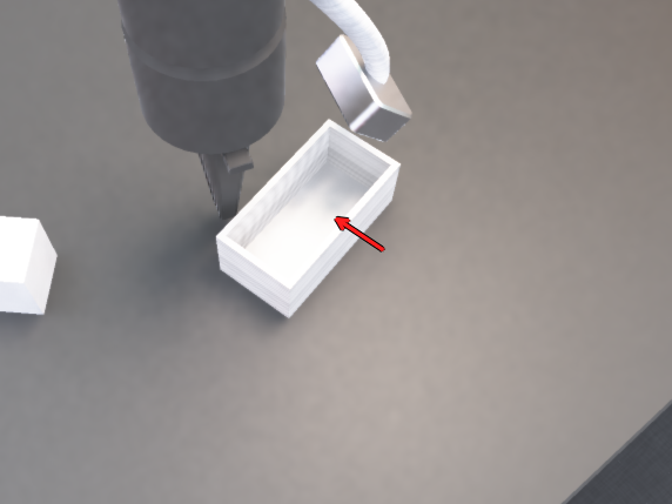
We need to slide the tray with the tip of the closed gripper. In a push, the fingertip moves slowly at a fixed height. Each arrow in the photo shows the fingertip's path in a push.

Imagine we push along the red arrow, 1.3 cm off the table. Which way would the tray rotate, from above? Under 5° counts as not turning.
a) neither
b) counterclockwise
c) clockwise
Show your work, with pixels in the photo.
The push goes from (382, 249) to (337, 219).
In the photo, it goes mostly left.
The center of mass is at (308, 221).
The push's line passes above the center of mass.
Pushing left, above the center of mass, turns it counterclockwise.
Answer: b
